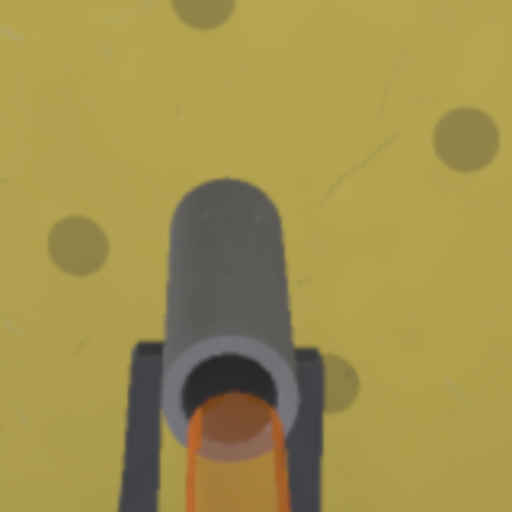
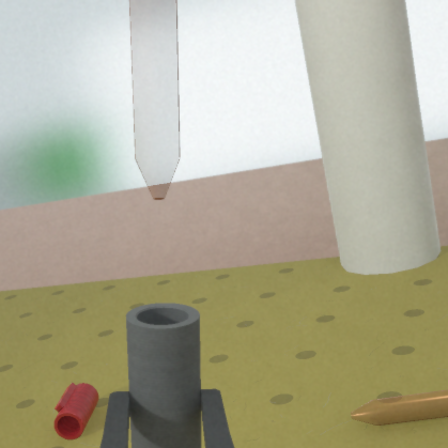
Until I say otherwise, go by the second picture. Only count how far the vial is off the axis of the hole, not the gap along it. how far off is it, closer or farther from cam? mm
farther, 8.6 mm
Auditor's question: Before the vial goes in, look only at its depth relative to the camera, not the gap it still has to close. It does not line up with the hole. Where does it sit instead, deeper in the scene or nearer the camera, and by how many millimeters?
Deeper in the scene, 8.6 mm
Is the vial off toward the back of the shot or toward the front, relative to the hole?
Toward the back
